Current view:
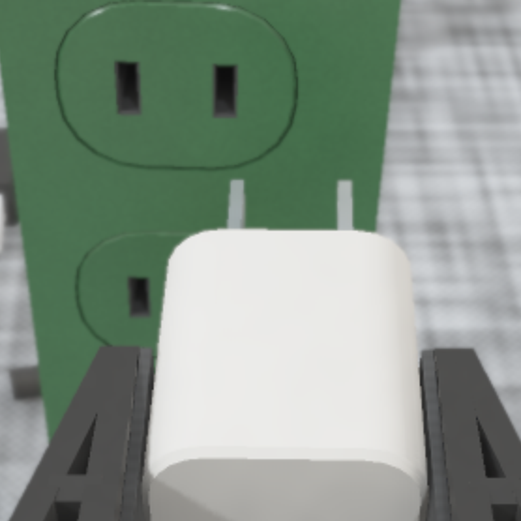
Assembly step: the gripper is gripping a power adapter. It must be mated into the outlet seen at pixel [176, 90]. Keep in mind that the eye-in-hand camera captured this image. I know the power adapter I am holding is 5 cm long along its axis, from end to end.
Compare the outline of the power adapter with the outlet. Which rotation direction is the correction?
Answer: Clockwise
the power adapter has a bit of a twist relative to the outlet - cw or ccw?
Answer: ccw
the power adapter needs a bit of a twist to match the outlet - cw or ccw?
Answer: cw
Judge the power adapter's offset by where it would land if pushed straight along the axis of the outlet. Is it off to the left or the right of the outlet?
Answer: right
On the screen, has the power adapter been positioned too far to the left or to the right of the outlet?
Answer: It has been positioned too far to the right.
